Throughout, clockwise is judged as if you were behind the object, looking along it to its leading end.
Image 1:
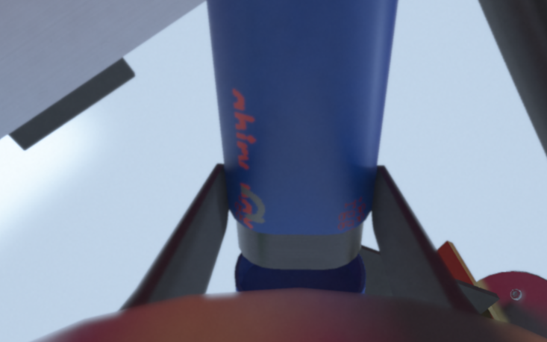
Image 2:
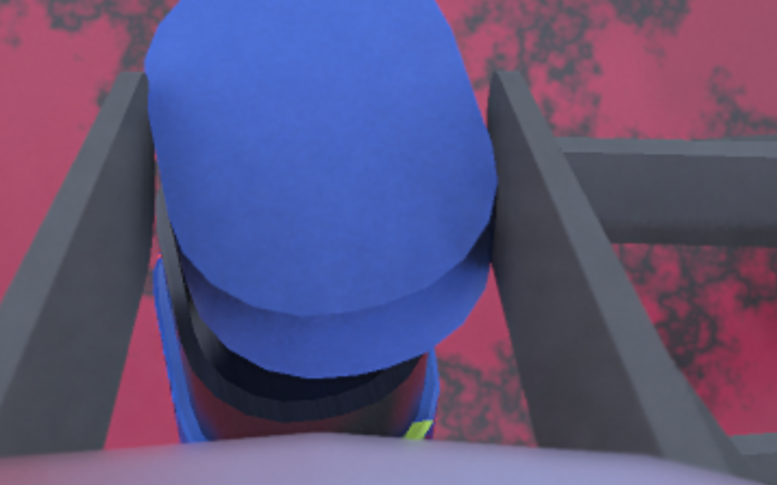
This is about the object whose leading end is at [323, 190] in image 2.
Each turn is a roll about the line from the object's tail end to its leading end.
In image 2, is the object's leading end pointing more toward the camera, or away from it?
Away

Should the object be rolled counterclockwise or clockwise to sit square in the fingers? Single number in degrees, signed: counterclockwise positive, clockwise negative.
-12
